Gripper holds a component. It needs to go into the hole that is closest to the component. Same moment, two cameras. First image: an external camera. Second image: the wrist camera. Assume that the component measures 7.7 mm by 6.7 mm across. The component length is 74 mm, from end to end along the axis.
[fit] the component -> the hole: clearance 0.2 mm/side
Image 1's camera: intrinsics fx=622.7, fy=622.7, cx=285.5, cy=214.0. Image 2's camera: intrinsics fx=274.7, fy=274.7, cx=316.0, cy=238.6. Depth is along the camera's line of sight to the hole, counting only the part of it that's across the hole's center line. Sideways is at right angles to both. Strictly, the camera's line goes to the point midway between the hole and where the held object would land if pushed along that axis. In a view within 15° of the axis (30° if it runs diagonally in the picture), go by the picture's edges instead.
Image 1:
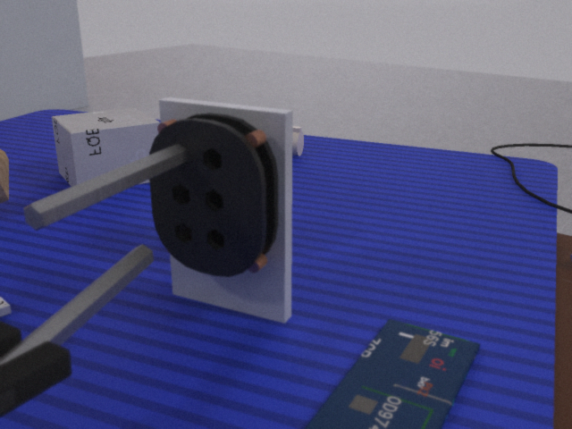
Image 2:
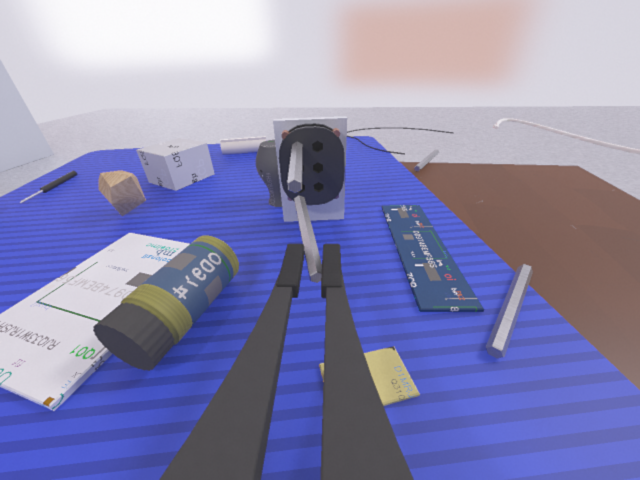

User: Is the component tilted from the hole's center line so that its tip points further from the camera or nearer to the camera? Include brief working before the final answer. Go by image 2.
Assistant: Tip at (299, 200)
50 mm back along its center line: (309, 245)
If it were straight, that would be at (298, 243)
The difference has a component of 2.7 px further from the camera
At about 1.57 px/mm, that's 2.7 / 1.57 = 1.7 mm
Its rear end leans asin(1.7 / 50) = 2° that way, so its tip points nearer to the camera
=> nearer
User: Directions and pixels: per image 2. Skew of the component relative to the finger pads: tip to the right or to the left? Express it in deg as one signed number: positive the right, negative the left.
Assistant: -12
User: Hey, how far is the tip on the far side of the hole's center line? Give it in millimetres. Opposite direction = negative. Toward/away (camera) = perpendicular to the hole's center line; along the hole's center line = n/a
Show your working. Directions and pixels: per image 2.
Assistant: Image 2: tip at (299, 200), hole at (300, 188)
Image 1: tip at (145, 253), hole at (183, 232)
Let g be the gap along the axis, d the offset away from image 2's camera, and s the offset to the right in image 2
s ≈ -0.3 mm
In image 2 it looks 8.0 mm out along the axis: 0.4 g + 0.92 d = 8.0
In image 1 it looks 14.3 mm out along the axis: 0.67 g + 0.49 d - 0.56 s = 14.3
Solving: g = 21.6 mm, d = -0.7 mm
=> -0.7
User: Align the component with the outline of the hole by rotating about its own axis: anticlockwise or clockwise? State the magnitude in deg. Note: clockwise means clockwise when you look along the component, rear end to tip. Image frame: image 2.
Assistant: 0°
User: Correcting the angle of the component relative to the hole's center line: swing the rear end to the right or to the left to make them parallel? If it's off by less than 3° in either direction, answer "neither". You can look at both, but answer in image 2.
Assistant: left
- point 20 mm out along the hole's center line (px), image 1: (149, 254)
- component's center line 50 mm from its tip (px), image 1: (46, 339)
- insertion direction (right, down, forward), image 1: [0.43, -0.33, 0.84]
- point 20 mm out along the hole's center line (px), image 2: (299, 200)
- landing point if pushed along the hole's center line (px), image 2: (299, 186)
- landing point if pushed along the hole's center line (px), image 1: (182, 230)
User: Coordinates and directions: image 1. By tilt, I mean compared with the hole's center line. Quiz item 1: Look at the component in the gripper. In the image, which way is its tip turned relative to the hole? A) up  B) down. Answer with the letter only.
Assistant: A
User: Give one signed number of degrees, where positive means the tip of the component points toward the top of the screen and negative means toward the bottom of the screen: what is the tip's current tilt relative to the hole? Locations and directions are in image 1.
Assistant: 6
